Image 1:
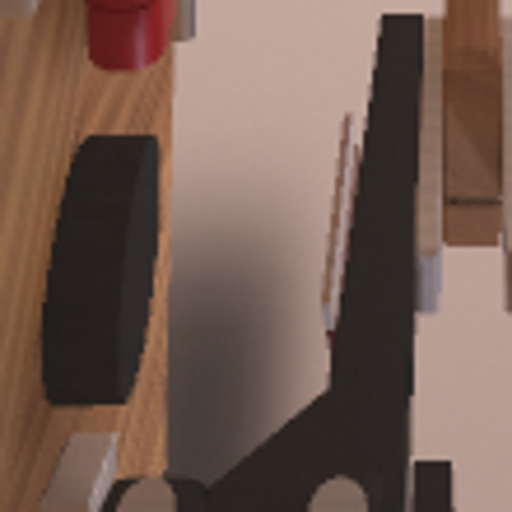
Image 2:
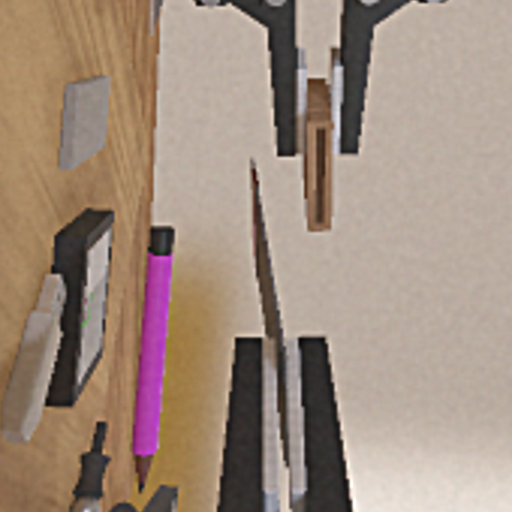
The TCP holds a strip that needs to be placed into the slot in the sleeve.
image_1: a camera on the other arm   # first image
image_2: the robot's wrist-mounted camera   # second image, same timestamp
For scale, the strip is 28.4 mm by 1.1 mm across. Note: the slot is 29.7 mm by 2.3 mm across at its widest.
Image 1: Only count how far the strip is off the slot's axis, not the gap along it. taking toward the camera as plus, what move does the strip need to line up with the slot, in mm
+1.3 mm
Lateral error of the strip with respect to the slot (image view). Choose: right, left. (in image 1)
Left
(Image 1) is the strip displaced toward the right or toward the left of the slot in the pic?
toward the left
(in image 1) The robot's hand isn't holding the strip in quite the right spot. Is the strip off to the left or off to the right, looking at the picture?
It's off to the left.
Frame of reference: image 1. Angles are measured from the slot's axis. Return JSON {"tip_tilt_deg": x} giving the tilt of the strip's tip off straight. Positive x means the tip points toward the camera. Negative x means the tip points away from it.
{"tip_tilt_deg": 3}
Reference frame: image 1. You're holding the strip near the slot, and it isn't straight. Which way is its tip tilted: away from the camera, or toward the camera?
toward
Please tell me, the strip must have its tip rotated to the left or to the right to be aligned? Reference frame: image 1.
To the right.
